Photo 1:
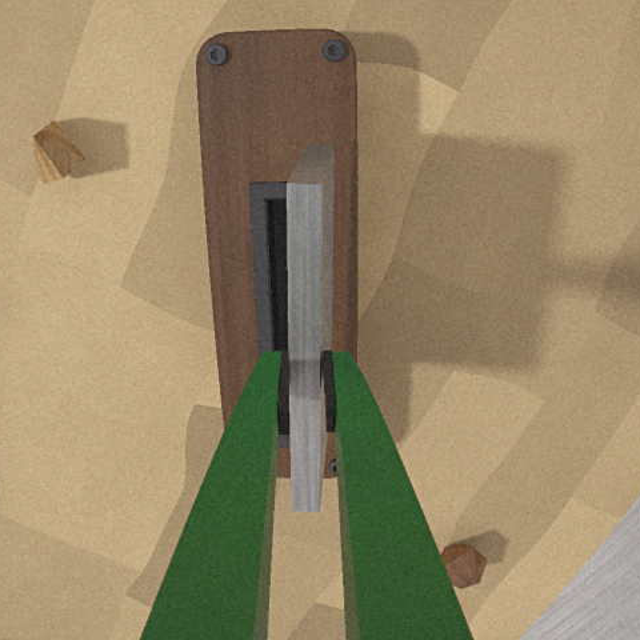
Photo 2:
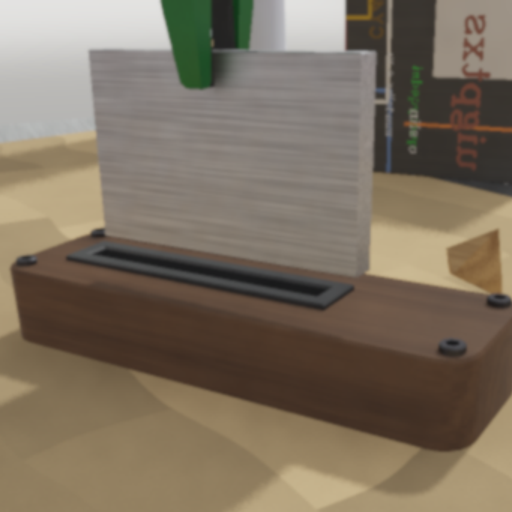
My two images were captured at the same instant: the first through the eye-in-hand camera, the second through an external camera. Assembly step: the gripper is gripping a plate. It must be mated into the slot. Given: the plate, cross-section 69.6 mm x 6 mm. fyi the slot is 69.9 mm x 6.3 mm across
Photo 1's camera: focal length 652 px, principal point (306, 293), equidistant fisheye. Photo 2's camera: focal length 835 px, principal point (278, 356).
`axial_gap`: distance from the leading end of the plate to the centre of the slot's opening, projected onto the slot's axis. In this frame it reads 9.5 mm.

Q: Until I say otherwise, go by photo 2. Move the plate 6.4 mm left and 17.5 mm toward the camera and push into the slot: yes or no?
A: No. That move goes the wrong way. Swing the plate's back end 3° toward the camera, pivoting on its leading end. Move the plate 6.4 mm left and 17.5 mm away from the camera. Then push it straight in.
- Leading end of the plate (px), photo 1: (320, 285)
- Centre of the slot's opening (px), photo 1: (284, 327)
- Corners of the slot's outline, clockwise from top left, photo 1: (266, 200), (291, 199), (299, 436), (278, 435)
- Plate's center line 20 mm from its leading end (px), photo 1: (314, 318)
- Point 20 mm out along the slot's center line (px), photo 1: (278, 362)
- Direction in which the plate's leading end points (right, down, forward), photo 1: [0.09, -0.38, 0.92]
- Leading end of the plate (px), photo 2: (226, 252)
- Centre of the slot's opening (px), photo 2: (200, 268)
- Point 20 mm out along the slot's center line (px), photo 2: (194, 189)
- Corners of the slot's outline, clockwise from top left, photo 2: (88, 252), (104, 246), (329, 286), (316, 295)
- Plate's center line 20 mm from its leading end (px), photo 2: (223, 162)
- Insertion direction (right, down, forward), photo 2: [0.03, 0.91, 0.42]
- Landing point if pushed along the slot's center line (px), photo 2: (229, 291)
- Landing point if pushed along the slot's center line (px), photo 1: (321, 271)
